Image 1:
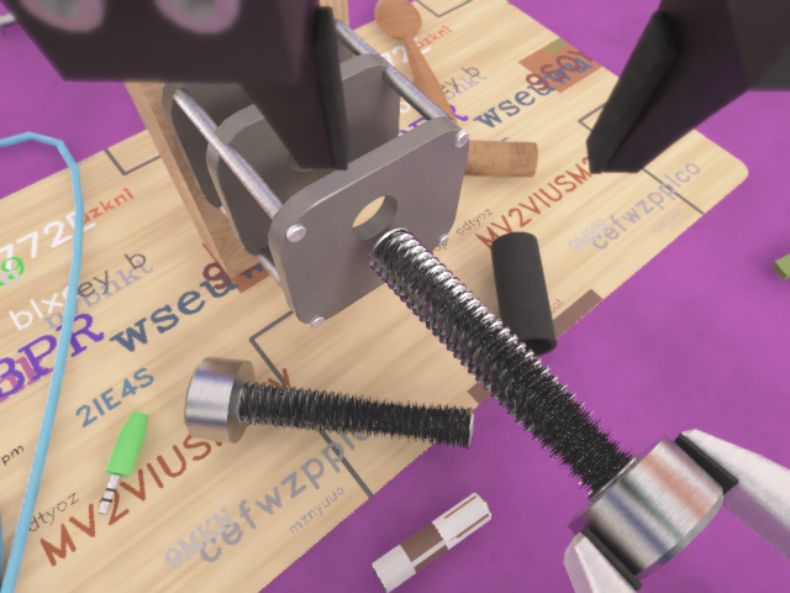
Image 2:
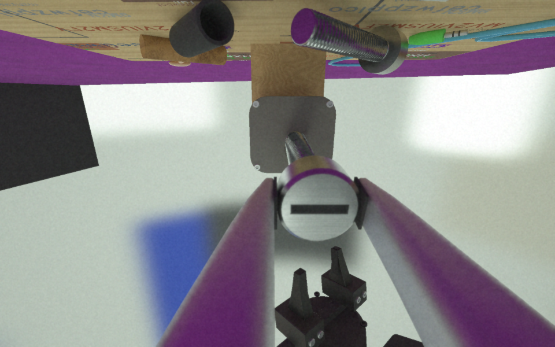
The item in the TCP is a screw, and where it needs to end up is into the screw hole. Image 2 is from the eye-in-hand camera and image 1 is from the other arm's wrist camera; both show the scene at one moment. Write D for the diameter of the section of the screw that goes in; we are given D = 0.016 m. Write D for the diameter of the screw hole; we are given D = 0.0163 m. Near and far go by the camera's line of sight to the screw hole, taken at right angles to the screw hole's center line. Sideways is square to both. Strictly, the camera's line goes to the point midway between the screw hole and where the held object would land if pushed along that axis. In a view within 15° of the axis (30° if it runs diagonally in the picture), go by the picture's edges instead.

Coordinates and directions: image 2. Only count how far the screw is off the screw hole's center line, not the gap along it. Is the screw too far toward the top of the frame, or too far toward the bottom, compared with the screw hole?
Too far toward the top
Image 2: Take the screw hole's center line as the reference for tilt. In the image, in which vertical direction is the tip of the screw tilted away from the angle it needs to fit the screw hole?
Up
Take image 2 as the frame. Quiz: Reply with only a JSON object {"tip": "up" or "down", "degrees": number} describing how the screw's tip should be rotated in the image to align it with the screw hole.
{"tip": "down", "degrees": 4}
